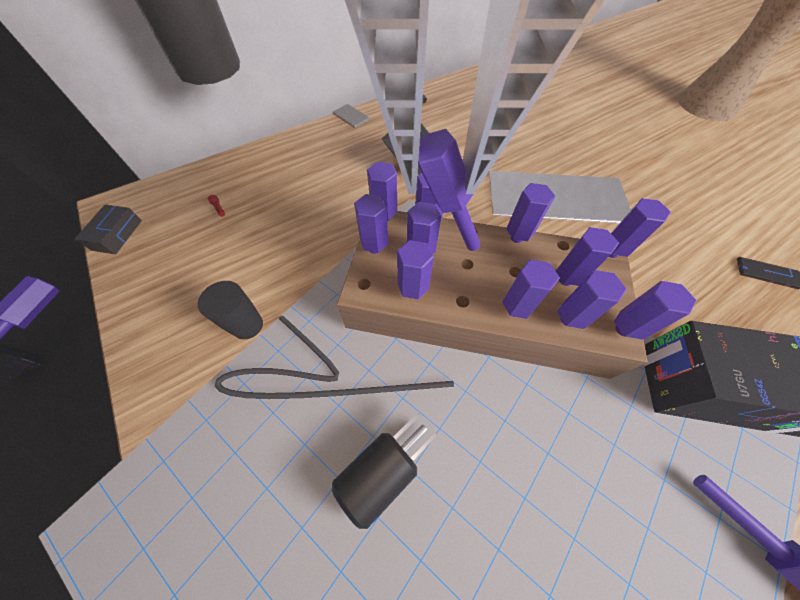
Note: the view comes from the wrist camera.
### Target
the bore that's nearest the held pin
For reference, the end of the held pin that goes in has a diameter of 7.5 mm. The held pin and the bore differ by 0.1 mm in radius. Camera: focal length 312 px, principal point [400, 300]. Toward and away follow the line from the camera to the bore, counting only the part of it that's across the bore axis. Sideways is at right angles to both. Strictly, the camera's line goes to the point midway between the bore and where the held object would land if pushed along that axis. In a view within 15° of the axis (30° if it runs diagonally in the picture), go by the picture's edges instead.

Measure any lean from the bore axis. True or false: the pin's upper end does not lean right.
true

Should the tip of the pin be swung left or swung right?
It should be swung left.

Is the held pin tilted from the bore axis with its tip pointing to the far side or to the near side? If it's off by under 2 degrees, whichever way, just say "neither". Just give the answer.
Far side

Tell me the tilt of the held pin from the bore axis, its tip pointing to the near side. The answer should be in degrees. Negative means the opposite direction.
-11

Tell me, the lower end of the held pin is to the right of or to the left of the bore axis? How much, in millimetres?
0.0 mm

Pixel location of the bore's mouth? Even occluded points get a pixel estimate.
[467, 264]

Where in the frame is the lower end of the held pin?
[473, 245]

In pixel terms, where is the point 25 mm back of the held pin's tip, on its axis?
[462, 217]

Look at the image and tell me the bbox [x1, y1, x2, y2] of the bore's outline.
[460, 259, 473, 269]

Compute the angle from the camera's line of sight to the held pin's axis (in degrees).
36

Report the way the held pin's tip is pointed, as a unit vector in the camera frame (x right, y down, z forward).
[0.41, 0.40, 0.82]

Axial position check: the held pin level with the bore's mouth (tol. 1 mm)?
No

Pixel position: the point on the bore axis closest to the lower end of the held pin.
[473, 245]

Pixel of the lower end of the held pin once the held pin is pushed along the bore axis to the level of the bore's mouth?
[467, 264]

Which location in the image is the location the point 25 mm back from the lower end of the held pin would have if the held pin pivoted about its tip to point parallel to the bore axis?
[483, 212]
